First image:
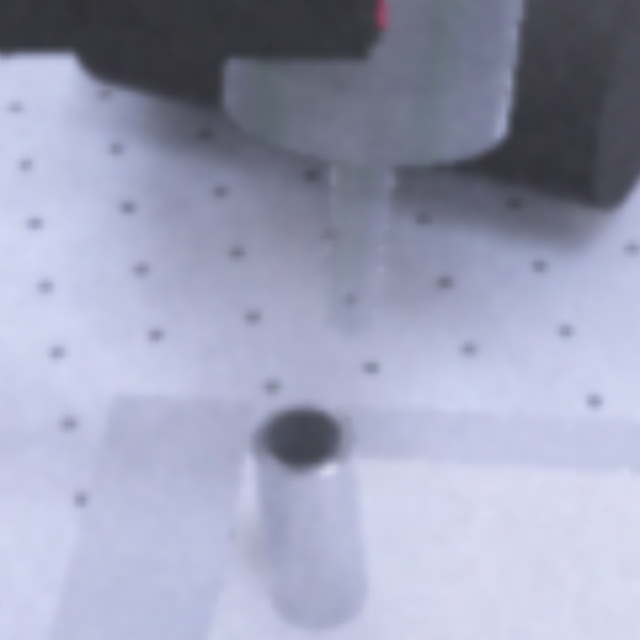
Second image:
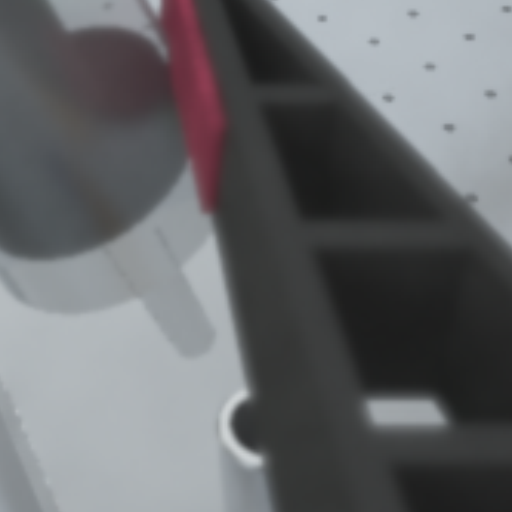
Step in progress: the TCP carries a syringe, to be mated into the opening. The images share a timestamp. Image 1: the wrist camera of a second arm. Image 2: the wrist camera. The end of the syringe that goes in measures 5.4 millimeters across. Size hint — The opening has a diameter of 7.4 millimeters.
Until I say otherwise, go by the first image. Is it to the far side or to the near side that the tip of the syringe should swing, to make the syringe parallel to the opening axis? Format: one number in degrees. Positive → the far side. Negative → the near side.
17.4

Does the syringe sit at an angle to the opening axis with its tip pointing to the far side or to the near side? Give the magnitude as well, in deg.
17.4° to the near side

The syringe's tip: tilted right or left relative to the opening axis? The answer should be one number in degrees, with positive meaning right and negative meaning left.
-8.3

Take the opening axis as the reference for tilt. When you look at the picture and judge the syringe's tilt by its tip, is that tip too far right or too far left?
The tip is too far left.

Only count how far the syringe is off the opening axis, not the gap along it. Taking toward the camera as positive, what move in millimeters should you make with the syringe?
4.0 mm

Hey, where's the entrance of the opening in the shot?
(302, 436)

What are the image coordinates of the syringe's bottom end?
(349, 325)

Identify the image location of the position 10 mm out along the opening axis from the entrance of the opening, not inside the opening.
(294, 360)

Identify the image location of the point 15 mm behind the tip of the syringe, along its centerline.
(362, 168)

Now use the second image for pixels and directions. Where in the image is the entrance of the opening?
(266, 424)

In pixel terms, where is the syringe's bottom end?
(194, 339)

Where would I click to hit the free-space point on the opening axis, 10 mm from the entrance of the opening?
(262, 353)

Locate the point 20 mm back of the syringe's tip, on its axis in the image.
(107, 201)

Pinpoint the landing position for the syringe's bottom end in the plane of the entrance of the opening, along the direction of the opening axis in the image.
(201, 409)

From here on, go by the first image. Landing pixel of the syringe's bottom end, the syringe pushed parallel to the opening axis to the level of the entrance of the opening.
(355, 401)

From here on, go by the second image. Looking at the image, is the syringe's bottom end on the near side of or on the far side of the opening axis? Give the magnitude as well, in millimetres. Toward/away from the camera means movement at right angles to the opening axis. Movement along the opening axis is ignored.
1.9 mm to the far side

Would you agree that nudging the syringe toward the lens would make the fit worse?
No

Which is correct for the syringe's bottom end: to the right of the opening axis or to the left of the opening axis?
left
